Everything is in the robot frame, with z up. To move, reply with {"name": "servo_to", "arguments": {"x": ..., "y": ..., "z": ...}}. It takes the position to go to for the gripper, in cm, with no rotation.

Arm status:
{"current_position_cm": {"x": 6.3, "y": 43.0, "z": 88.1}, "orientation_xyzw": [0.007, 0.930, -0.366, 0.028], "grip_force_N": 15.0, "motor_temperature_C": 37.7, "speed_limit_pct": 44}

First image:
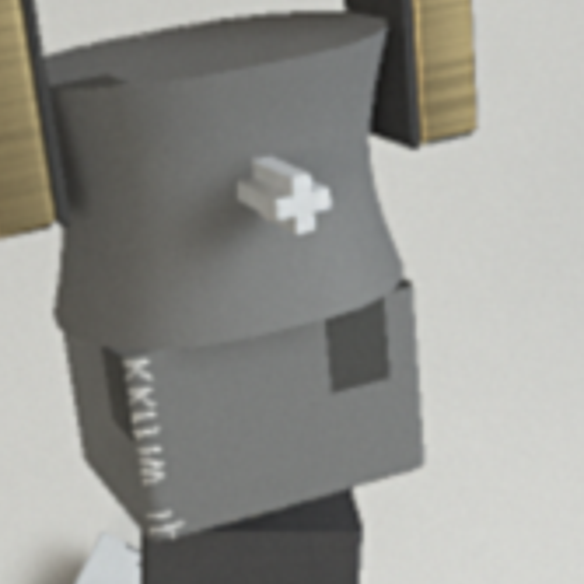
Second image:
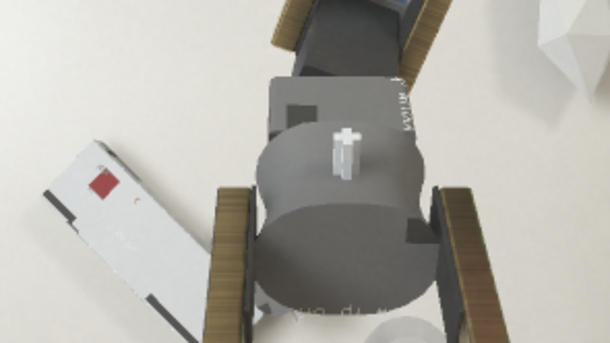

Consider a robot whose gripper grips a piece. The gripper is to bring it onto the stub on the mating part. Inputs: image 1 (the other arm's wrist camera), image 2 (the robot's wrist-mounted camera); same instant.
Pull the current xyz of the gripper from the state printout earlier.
{"x": 6.3, "y": 43.0, "z": 88.1}
